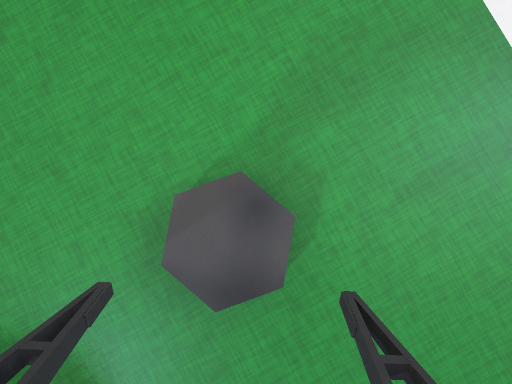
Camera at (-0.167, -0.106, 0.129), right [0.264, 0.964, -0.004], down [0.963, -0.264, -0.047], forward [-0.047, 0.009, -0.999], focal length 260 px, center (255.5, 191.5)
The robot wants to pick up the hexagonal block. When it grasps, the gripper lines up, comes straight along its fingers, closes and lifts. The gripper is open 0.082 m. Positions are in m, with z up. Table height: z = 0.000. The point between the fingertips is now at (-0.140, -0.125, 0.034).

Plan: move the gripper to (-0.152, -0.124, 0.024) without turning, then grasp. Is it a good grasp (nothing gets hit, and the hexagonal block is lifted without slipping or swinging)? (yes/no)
no

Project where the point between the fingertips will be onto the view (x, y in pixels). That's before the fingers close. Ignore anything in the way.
(225, 253)
